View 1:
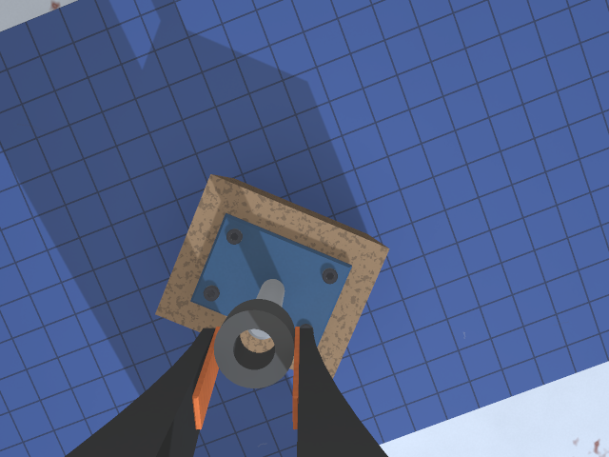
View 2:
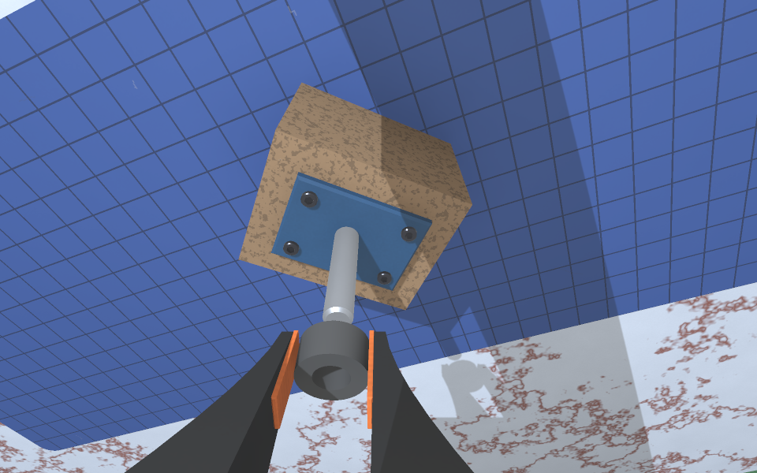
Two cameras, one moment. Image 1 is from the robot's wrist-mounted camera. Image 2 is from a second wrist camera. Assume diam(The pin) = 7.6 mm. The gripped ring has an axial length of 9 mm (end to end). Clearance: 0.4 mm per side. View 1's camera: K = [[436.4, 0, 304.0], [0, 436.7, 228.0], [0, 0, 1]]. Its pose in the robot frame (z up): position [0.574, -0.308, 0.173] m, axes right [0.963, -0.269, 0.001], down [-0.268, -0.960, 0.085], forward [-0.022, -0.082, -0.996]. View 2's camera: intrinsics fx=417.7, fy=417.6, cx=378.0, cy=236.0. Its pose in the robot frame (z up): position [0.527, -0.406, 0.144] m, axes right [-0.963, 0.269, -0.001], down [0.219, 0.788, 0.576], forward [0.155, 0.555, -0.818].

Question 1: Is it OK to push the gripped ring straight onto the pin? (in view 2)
Yes. It's lined up and straight, so slide it straight on.
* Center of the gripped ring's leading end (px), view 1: (258, 334)
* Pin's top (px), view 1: (262, 325)
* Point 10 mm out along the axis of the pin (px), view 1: (257, 339)
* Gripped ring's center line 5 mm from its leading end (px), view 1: (256, 342)
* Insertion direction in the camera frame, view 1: [0.00, -0.09, 1.00]
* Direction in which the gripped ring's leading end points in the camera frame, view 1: [0.00, -0.08, 1.00]
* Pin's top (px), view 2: (337, 320)
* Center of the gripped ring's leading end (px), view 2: (335, 343)
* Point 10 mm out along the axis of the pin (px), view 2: (334, 353)
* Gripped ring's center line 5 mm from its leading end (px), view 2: (333, 361)
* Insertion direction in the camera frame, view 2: [0.00, -0.58, 0.82]
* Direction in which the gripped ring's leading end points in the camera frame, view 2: [0.00, -0.58, 0.82]
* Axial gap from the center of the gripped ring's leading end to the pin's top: 7.1 mm
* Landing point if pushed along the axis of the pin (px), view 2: (337, 320)
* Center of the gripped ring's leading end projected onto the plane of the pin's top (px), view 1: (262, 324)
